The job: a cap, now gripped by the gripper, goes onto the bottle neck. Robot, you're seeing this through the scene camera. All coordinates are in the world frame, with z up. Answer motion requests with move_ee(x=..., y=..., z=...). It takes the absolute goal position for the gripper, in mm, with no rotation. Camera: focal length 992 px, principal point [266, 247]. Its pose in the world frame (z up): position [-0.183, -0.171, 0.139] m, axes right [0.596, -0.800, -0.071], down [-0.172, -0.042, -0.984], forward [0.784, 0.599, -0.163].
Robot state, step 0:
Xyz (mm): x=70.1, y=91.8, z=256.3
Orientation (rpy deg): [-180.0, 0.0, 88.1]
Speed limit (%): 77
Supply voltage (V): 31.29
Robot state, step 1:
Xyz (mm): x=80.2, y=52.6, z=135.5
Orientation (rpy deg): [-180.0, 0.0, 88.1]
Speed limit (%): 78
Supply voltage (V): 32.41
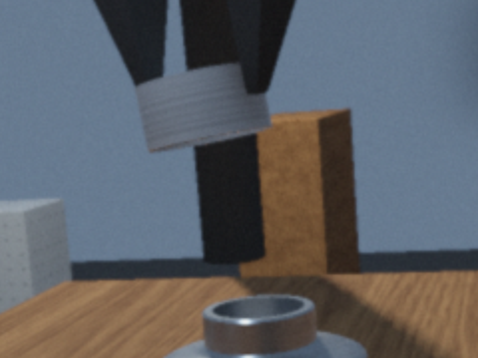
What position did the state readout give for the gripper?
x=80.2, y=52.6, z=135.5

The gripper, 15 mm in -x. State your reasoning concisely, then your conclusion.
Now at x=80.2, y=52.6, z=135.5
Move by x=-15.0, y=0.0, z=0.0
x: 80.2 - 15.0 = 65.2
y: 52.6 + 0.0 = 52.6
z: 135.5 + 0.0 = 135.5
=> move_ee(x=65.2, y=52.6, z=135.5)
